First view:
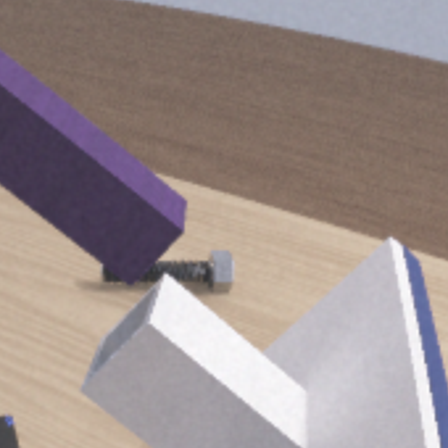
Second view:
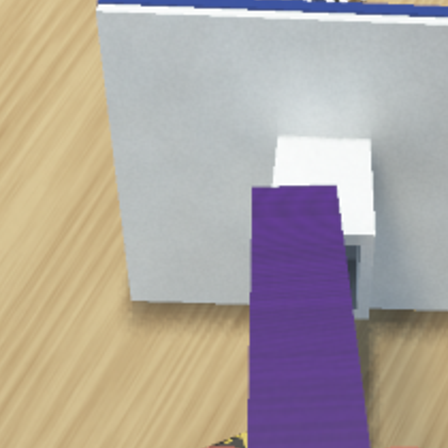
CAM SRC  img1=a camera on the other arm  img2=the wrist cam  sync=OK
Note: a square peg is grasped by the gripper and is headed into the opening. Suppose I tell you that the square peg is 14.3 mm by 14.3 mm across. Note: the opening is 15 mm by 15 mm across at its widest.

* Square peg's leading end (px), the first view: (160, 243)
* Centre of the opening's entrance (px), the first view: (123, 330)
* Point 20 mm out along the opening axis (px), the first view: (39, 262)
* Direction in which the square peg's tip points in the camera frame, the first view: [0.76, 0.59, 0.27]
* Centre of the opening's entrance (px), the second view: (319, 276)
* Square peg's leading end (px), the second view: (295, 220)
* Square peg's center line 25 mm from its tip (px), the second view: (300, 309)
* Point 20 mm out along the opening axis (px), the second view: (317, 345)
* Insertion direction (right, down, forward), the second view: [0.00, -0.59, 0.80]
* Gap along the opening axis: 5.6 mm
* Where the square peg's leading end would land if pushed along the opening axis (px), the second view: (297, 203)
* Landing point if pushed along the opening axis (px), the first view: (183, 263)

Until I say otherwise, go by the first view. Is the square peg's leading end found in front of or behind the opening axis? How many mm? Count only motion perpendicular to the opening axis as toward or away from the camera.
3.1 mm in front

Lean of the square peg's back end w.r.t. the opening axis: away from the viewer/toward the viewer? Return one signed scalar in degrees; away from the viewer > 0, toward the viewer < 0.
-4

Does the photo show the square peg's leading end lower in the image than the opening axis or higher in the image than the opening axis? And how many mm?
16.6 mm higher

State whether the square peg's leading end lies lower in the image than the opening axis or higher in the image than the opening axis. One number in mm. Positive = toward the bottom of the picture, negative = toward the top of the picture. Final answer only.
-16.6

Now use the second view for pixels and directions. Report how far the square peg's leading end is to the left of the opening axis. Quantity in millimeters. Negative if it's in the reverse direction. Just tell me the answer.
4.8

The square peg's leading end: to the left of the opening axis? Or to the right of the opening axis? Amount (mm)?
4.8 mm left
